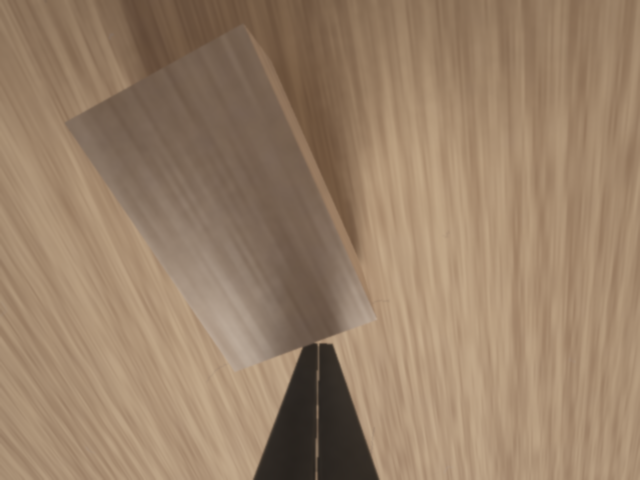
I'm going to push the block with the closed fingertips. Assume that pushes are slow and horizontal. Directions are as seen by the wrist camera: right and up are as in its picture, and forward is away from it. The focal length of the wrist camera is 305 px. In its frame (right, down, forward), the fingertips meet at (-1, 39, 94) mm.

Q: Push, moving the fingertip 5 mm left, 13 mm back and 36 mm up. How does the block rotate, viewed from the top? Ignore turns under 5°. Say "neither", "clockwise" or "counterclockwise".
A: counterclockwise

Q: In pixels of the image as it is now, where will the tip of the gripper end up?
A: (300, 248)

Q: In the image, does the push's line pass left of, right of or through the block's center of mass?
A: Right of it
